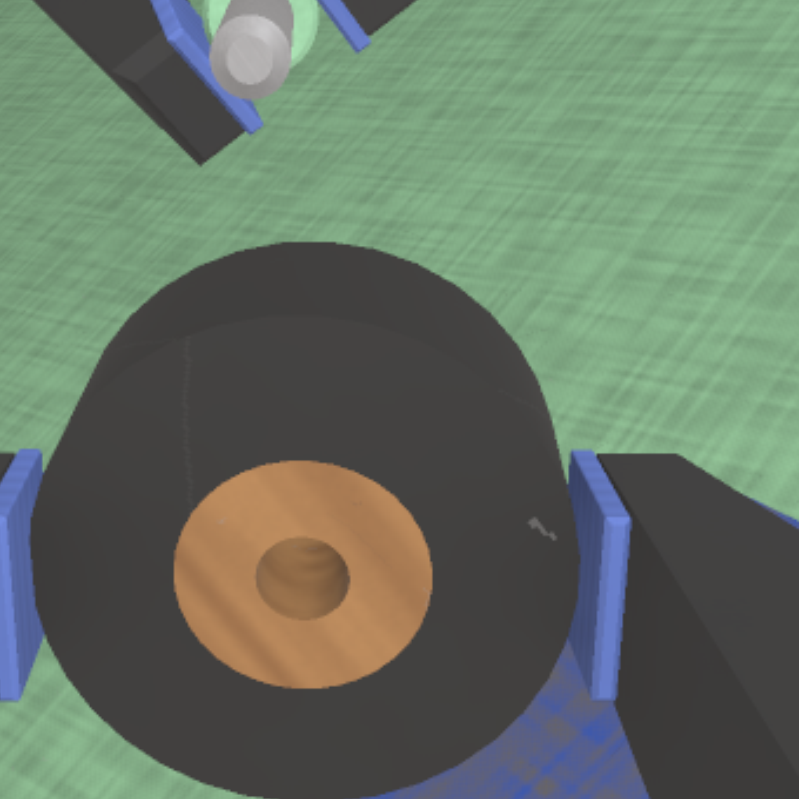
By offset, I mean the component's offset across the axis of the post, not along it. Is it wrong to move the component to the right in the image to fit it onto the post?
Yes
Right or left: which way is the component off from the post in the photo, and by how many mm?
Right, 4.9 mm
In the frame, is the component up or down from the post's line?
It's down from the line in the frame.
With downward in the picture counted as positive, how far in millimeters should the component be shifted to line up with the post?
-31.4 mm
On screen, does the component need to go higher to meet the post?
Yes
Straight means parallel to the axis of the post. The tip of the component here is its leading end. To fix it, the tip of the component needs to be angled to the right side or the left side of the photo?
It needs to be angled to the left side.
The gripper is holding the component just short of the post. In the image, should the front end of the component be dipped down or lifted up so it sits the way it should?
down
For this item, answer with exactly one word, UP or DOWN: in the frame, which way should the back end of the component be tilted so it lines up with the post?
UP
